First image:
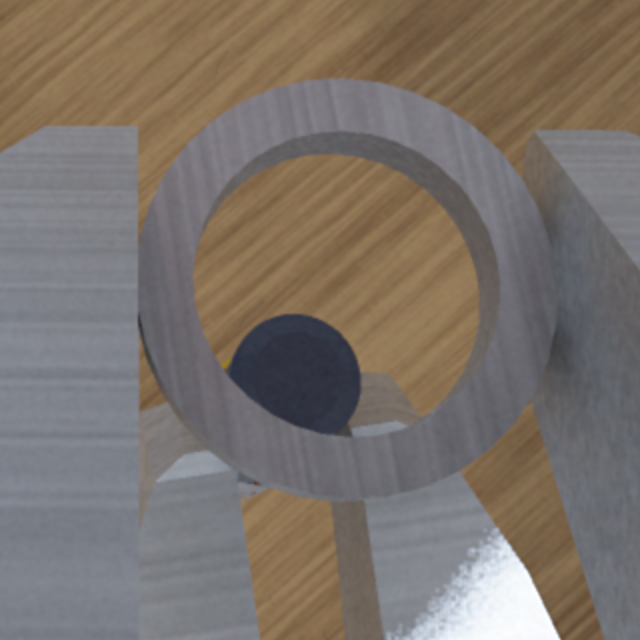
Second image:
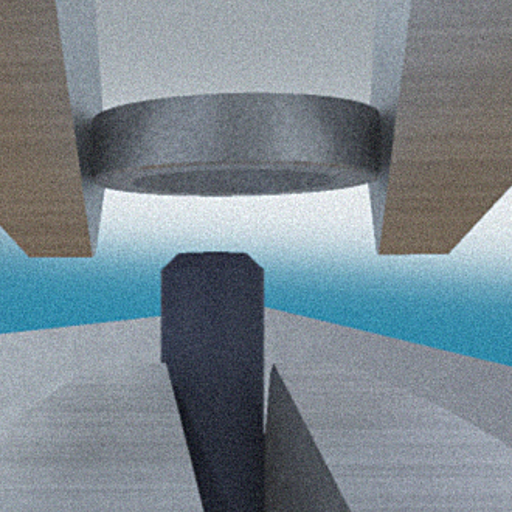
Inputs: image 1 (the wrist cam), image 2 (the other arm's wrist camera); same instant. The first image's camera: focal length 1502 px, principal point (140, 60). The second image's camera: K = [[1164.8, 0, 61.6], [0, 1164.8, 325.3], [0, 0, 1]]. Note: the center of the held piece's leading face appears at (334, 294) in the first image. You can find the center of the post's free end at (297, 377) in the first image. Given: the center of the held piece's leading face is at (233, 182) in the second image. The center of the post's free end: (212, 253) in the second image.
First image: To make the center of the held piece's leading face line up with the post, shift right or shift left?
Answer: Left
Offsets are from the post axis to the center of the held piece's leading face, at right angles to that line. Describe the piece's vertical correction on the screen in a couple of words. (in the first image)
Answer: Move it down
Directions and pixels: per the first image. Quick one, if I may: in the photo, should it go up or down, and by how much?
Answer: Down, 5 mm
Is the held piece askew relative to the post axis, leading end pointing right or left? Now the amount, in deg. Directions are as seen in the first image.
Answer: 0°
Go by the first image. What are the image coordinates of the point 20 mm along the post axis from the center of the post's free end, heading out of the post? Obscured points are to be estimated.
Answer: (333, 339)
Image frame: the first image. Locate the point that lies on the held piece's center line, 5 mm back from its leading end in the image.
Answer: (344, 282)
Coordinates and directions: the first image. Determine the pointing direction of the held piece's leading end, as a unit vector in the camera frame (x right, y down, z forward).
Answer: [-0.01, 0.31, 0.95]
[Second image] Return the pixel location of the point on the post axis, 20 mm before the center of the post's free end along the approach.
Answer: (212, 40)
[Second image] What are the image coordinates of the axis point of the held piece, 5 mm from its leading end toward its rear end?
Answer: (233, 131)
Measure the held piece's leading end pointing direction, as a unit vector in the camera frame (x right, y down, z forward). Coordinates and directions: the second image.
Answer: [0.00, 1.00, 0.01]
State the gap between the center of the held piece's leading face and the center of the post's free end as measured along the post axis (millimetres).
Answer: 7 mm
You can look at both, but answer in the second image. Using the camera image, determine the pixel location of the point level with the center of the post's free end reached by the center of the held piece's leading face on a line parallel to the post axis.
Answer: (233, 256)
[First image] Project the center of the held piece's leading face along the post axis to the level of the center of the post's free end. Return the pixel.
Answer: (321, 310)
